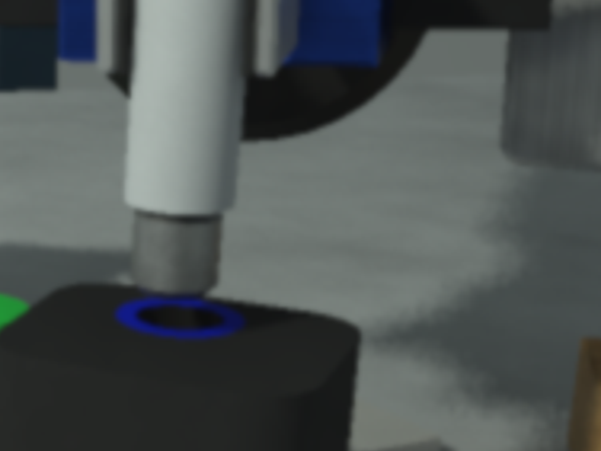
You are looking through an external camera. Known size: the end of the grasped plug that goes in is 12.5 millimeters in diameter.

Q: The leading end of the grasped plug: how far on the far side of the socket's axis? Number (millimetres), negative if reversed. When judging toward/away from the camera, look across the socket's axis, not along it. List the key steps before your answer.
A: Lower end at [172, 292], socket at [179, 317]
Gap along the axis ≈ 6.0 mm
Pushed straight in, it lands at [170, 330]
Its miss has a component of 13.8 px nearer to the camera
Scale that way ≈ 2.04 px/mm
Offset = 13.8 / 2.04 = 6.8 mm
Answer: -6.8
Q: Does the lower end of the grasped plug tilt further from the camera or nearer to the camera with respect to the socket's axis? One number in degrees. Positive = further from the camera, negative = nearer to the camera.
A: 0
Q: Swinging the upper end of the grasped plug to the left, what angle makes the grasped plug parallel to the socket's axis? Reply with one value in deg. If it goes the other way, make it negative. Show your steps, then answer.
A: Lower end at [172, 292]
30 mm back along its center line: [186, 93]
If it were straight, that would be at [186, 93]
The difference has a component of 0.0 px to the left
At about 7.28 px/mm, that's 0.0 / 7.28 = 0.0 mm
Its upper end leans asin(0.0 / 30) = 0° that way
Answer: 0
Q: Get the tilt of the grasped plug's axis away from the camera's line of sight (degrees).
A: 73°
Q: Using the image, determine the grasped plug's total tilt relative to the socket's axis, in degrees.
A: 0°
